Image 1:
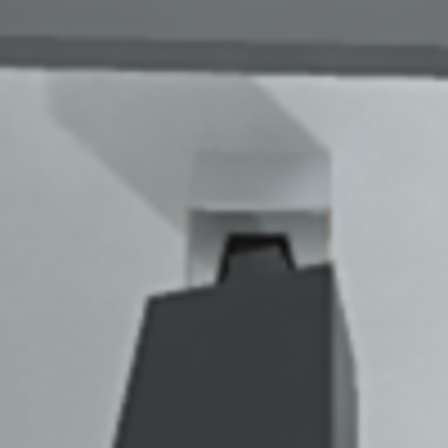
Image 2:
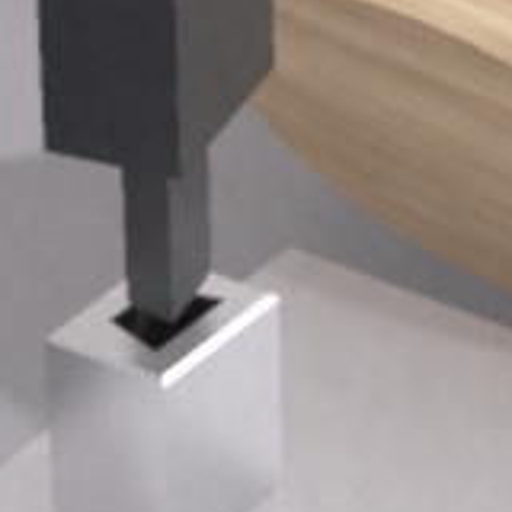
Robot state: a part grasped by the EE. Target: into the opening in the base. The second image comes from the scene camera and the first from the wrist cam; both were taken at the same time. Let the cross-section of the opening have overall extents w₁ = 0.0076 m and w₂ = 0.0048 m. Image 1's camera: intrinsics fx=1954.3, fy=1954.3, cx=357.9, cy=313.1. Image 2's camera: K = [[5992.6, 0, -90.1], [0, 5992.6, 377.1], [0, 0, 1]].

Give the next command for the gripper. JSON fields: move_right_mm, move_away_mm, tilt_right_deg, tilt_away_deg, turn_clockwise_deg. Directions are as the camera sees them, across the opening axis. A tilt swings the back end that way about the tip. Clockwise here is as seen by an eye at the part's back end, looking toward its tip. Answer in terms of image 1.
{"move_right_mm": -0.2, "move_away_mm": -0.3, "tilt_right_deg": 0, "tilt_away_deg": 0, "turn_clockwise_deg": 13}
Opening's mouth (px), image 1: (257, 259)
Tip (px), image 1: (259, 267)
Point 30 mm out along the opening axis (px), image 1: (244, 395)
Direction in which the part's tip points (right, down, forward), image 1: [-0.01, -0.38, 0.93]
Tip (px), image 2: (166, 297)
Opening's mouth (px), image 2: (161, 314)
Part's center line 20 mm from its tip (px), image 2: (158, 48)
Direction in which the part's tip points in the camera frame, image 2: [0.05, 0.83, 0.55]
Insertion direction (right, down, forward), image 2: [0.05, 0.83, 0.55]
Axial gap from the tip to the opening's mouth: 1.4 mm
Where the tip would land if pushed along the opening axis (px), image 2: (166, 314)
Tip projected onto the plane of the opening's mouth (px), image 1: (259, 262)

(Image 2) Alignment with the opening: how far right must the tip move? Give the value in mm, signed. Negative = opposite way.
-0.4
